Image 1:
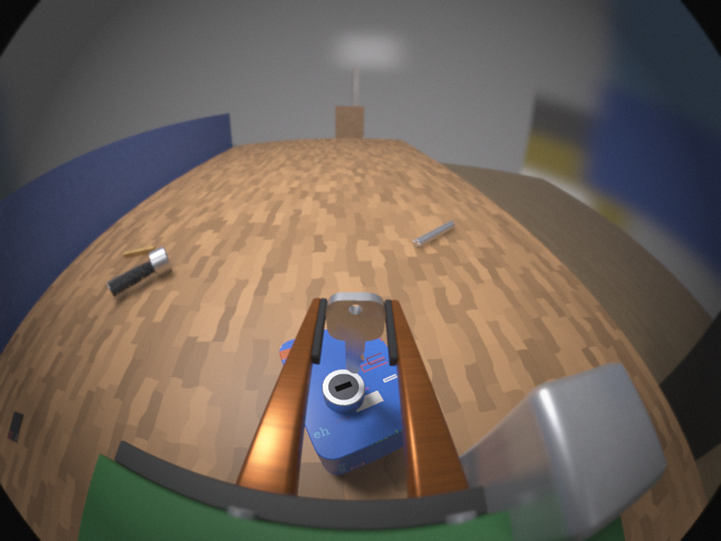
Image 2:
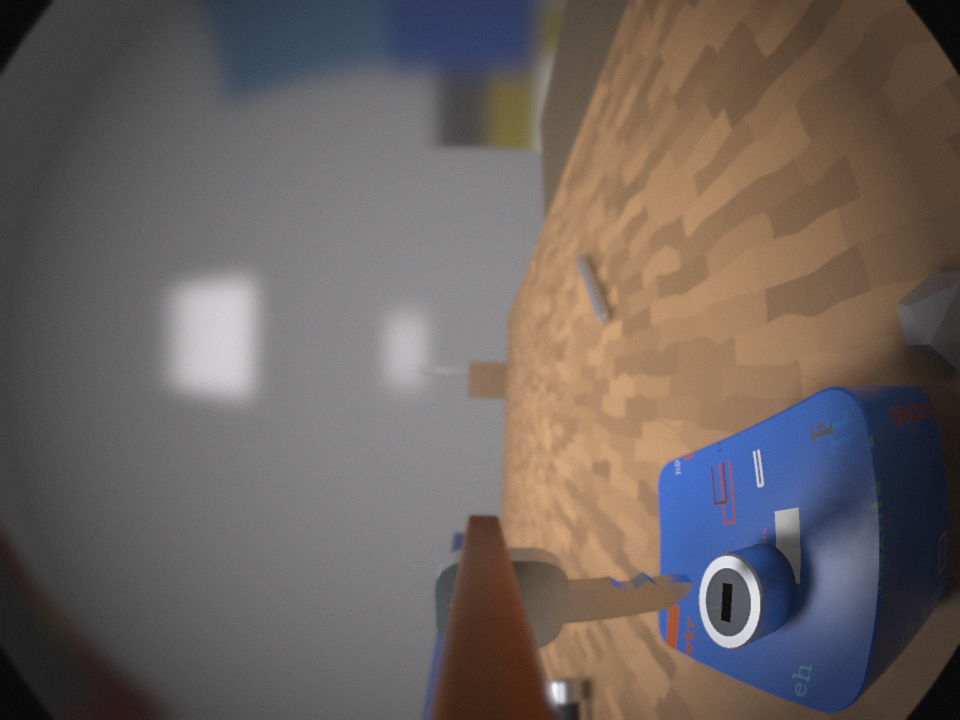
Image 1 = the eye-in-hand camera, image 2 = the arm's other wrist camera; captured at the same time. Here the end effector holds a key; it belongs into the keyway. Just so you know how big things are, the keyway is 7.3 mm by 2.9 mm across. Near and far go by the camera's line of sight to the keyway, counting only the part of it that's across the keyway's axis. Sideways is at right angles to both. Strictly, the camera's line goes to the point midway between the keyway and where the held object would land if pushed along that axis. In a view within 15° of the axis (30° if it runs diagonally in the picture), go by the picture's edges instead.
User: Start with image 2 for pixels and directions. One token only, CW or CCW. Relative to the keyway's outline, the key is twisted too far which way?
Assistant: CW
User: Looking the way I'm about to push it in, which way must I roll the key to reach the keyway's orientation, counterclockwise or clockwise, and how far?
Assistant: Counterclockwise, 26°.
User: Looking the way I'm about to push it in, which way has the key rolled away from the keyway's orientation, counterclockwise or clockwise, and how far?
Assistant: Clockwise, 26°.
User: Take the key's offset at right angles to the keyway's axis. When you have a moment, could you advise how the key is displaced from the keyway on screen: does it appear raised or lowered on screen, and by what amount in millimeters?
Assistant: Raised, 5.5 mm
